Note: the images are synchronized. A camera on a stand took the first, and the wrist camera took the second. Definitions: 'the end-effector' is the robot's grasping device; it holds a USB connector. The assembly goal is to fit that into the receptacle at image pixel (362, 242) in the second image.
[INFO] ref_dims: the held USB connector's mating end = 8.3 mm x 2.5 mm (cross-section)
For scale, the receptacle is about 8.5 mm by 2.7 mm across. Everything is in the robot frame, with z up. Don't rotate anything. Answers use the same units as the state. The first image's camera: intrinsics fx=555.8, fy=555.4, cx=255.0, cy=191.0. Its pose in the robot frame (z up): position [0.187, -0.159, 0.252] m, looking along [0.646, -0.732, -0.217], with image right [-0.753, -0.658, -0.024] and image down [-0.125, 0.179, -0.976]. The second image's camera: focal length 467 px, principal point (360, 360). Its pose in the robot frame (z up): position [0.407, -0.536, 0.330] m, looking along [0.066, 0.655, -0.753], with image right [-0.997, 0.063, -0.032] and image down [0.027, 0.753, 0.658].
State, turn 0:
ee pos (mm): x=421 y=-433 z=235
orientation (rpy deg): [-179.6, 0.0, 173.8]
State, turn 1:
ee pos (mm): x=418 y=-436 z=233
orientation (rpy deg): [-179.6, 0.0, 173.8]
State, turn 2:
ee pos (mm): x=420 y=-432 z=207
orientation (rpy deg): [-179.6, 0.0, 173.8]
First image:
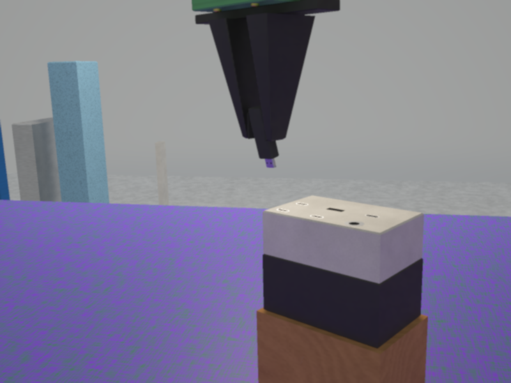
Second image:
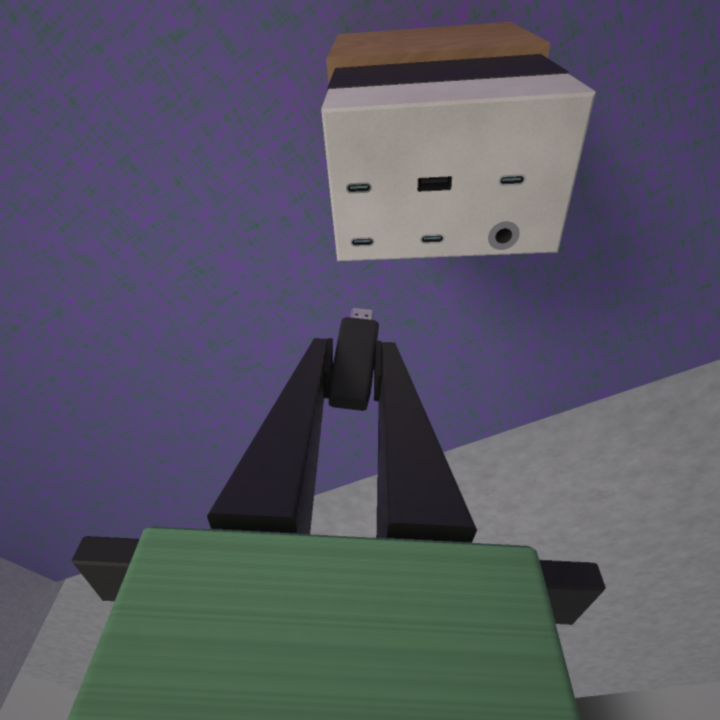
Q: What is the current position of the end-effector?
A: x=420 y=-432 z=207

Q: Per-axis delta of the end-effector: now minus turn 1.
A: x=2 y=4 z=-26
